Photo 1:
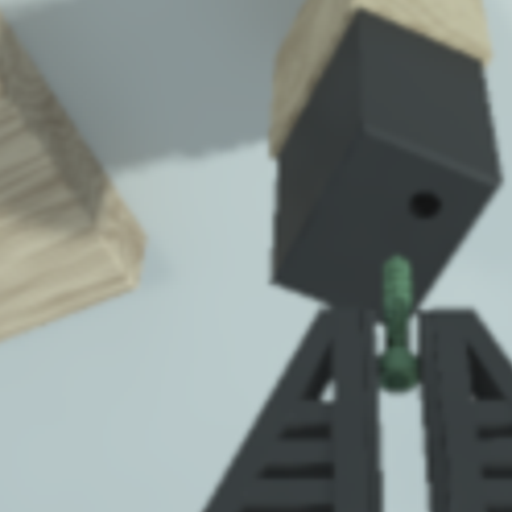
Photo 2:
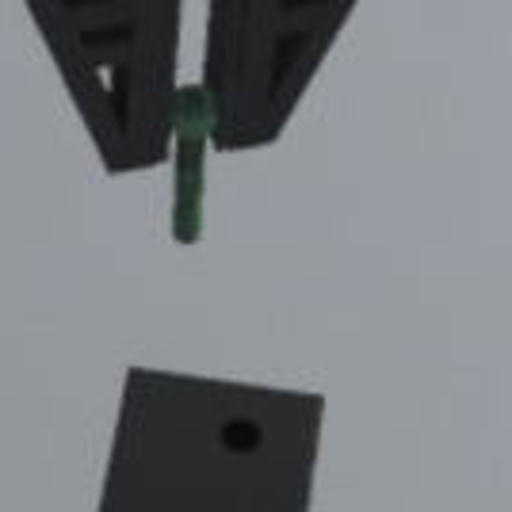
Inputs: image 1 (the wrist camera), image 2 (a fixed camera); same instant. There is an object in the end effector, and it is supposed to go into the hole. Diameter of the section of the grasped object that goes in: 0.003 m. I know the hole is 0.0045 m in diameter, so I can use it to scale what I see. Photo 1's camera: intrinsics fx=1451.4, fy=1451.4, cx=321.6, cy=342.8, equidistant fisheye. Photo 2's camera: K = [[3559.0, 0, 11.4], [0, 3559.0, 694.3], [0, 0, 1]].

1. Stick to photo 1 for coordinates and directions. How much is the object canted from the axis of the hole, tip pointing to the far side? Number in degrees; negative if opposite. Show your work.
If it were straight, the object would be seen about 37° from end-on
It's seen about 37° from end-on
Its tail end leans 37 - 37 = 0°
So: 0

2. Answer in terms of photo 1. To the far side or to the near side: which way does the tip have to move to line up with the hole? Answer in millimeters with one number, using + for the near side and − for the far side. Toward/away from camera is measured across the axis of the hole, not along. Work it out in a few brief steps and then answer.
Photo 1: tip at (397, 267), hole at (424, 205)
Photo 2: tip at (186, 233), hole at (240, 435)
Let g be the gap along the axis, d the offset away from photo 1's camera, and s the offset to the right in photo 1
s ≈ -4.0 mm
In photo 1 it looks 7.0 mm out along the axis: 0.57 g + 0.82 d + 0.01 s = 7.0
In photo 2 it looks 19.3 mm out along the axis: 0.6 g - 0.71 d + 0.37 s = 19.3
Solving: g = 24.6 mm, d = -8.5 mm
So: -8.5
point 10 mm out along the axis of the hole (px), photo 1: (428, 249)
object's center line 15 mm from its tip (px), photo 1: (397, 351)
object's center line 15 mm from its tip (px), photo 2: (190, 133)
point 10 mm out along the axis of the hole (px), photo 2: (246, 376)
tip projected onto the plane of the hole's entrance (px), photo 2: (174, 385)
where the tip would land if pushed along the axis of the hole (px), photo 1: (390, 154)

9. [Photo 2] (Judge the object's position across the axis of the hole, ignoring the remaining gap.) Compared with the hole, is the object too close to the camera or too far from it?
Too far

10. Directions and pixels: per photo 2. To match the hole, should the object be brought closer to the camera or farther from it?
Closer

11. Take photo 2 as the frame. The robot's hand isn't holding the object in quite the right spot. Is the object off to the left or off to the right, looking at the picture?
It's off to the left.
